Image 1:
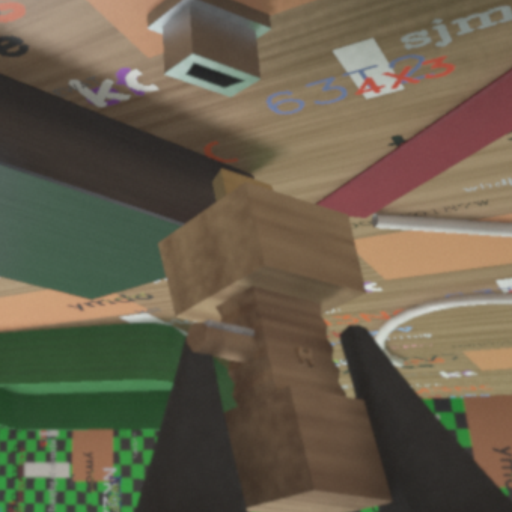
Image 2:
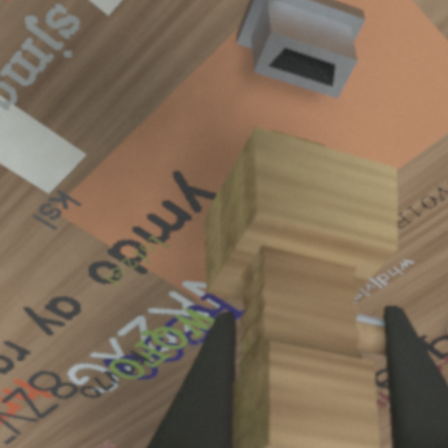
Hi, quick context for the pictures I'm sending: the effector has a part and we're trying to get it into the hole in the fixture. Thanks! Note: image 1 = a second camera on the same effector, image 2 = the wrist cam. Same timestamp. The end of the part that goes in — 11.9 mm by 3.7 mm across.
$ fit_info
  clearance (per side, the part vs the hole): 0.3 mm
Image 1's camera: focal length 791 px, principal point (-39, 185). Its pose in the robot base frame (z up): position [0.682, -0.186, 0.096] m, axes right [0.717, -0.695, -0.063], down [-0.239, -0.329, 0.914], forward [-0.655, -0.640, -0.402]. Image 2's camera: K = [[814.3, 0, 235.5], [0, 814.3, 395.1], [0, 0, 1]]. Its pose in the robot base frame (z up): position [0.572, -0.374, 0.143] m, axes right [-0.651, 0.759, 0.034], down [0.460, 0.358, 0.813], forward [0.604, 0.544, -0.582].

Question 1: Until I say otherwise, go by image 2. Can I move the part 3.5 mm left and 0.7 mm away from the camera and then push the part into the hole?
Not yet. That move goes the wrong way. Tilt the part's tail end 4.4° right and 9.5° towards the camera, pivoting on its tip. Shift the part 3.5 mm right and 0.7 mm away from the camera. Then slide it straight in.
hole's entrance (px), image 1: (212, 76)
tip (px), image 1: (239, 181)
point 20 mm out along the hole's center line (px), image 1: (219, 172)
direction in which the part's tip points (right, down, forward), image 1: [0.00, -0.83, 0.55]
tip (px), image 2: (294, 144)
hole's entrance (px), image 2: (305, 66)
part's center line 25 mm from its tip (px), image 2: (297, 277)
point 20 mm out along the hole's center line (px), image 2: (316, 138)
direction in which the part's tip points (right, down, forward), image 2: [0.01, -0.90, 0.43]
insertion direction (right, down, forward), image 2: [-0.03, -0.81, 0.58]
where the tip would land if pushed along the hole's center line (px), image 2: (285, 66)
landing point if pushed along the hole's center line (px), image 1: (230, 78)
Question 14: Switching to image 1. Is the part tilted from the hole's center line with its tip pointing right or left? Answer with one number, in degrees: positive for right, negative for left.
-6.5
